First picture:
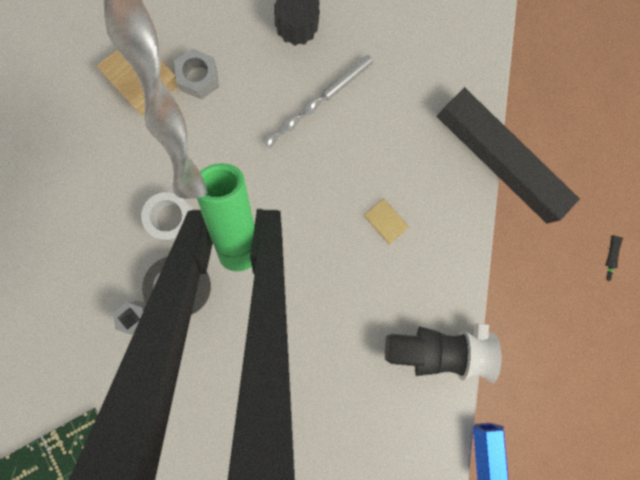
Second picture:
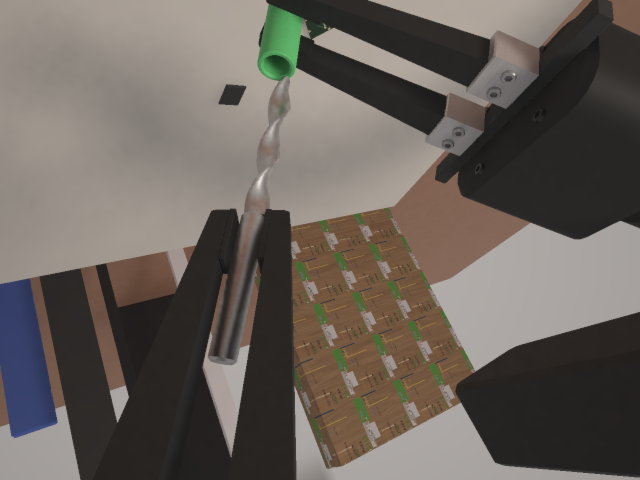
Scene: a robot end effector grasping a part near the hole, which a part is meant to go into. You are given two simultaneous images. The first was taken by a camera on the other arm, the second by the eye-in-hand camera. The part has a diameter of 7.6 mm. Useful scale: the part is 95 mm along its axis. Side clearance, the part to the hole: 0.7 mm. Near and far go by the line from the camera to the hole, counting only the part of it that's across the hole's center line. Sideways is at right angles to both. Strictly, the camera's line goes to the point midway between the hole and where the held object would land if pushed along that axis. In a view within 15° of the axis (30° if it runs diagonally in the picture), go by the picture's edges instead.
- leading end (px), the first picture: (191, 193)
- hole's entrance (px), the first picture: (218, 181)
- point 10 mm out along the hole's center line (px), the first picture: (210, 152)
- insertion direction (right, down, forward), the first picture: [0.00, 0.55, 0.84]
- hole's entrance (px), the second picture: (276, 67)
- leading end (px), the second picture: (284, 83)
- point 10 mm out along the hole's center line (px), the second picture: (272, 90)
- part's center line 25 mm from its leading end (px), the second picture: (271, 142)
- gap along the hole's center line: 0 mm
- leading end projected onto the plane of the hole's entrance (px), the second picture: (284, 83)
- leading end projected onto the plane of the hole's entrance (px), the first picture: (191, 194)

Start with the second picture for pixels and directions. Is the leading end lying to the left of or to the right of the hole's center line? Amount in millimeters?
right, 4 mm

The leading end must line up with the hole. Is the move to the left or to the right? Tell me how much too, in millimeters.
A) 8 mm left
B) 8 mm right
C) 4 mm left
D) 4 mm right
C

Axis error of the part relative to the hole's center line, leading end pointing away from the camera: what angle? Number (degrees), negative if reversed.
-0.8

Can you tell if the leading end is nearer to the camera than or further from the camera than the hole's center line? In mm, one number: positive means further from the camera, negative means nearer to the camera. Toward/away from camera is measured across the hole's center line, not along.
6

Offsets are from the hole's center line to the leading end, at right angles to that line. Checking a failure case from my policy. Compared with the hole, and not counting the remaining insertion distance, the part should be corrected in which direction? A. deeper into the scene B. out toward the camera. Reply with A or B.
B
